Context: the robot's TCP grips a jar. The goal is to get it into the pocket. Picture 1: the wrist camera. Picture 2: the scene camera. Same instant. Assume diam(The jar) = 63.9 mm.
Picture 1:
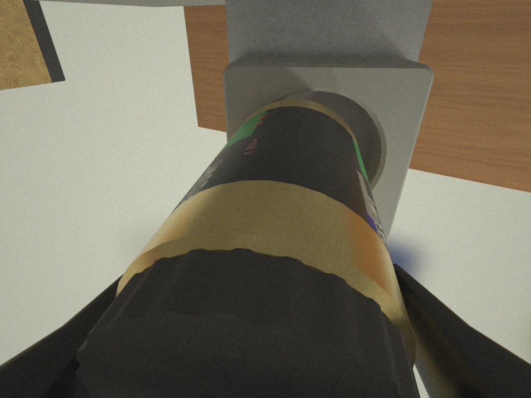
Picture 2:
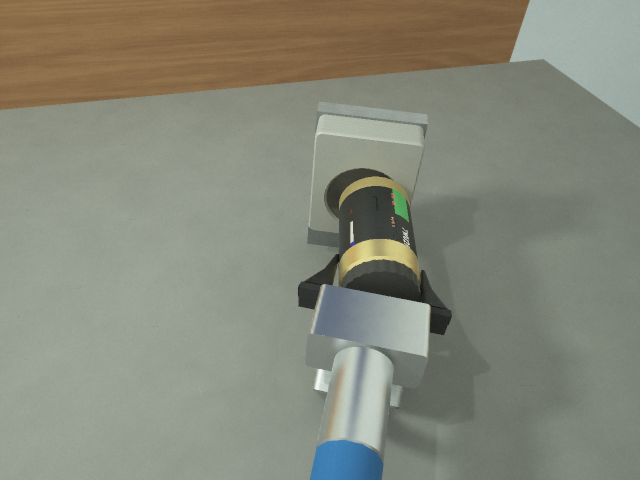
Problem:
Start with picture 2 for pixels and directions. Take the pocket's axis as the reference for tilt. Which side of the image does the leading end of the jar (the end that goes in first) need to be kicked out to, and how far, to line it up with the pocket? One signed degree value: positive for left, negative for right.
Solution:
-5°
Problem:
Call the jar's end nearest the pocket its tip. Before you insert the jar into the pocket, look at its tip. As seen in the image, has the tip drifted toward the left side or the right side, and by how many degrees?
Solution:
The left side, 5 degrees
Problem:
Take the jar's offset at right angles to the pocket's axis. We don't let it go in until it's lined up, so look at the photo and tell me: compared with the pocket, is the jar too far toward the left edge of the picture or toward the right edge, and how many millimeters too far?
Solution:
Toward the right edge, 10.0 mm
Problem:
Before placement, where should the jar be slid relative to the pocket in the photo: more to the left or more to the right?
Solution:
It should be slid more to the left.
